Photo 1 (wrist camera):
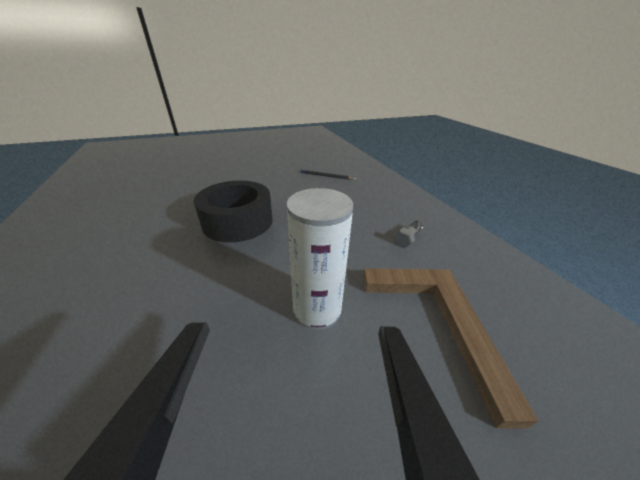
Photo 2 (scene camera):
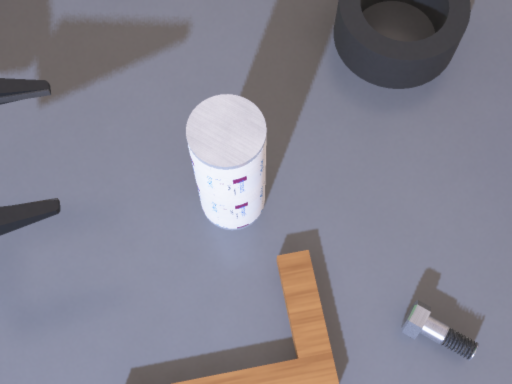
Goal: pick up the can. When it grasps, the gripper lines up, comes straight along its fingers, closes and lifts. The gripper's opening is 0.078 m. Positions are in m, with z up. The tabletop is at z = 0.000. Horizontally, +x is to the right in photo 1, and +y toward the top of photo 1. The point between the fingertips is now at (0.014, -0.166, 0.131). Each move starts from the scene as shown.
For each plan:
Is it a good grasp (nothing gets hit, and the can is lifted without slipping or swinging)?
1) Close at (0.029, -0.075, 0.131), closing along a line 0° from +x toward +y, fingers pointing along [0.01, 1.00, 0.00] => No
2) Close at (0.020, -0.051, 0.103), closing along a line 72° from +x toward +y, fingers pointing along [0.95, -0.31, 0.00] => Yes
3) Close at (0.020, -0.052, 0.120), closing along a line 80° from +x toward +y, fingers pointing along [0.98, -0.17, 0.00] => Yes
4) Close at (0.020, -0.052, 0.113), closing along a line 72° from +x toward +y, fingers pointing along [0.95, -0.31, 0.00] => Yes
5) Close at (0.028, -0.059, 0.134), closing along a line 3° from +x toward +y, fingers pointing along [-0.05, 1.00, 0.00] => Yes
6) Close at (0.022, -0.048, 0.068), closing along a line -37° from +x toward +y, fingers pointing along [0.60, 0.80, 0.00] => Yes
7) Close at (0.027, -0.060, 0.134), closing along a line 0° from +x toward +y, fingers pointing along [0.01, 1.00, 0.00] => Yes
